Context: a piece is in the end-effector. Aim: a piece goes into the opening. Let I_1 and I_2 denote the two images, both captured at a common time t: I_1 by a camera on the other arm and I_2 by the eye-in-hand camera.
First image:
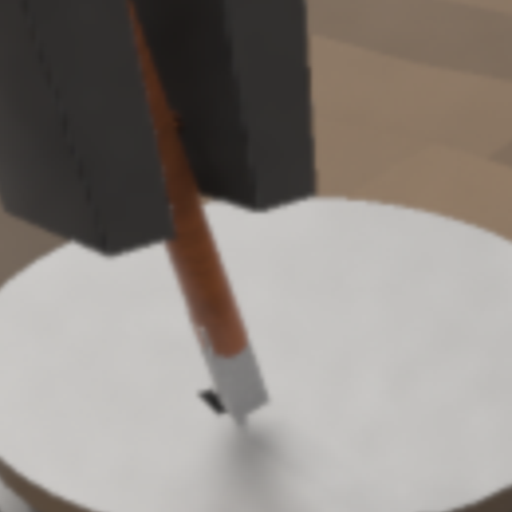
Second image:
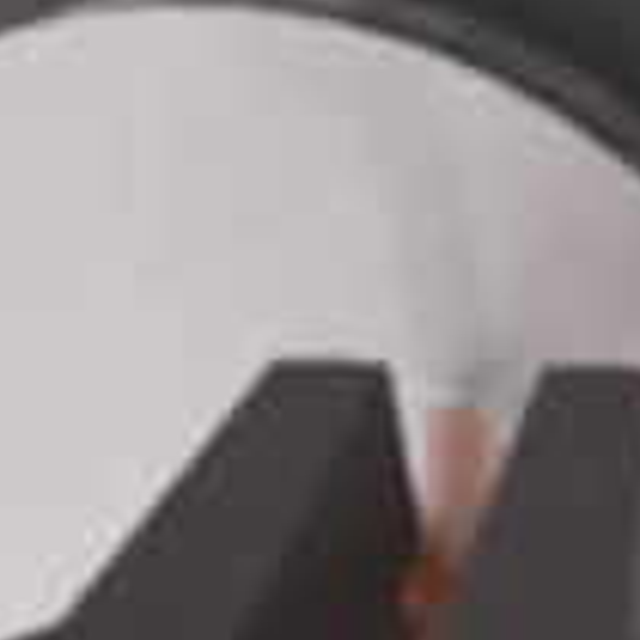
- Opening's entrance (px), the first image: (228, 397)
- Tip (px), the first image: (248, 406)
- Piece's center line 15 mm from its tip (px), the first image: (205, 286)
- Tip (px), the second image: (461, 418)
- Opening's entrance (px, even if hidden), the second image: (469, 481)
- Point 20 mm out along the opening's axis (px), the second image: (366, 624)
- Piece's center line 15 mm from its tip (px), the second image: (460, 495)
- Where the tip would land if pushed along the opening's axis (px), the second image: (468, 409)
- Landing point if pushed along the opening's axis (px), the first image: (249, 419)
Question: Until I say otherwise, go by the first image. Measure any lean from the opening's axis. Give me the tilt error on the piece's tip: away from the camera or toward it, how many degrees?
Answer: Away from the camera, 11°
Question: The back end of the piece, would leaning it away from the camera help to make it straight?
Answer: Yes
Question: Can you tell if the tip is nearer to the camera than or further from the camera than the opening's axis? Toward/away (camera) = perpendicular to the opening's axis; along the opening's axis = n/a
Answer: Nearer
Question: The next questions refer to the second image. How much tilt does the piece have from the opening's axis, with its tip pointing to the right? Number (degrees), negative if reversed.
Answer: -15
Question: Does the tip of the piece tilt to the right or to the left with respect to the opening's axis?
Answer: Left
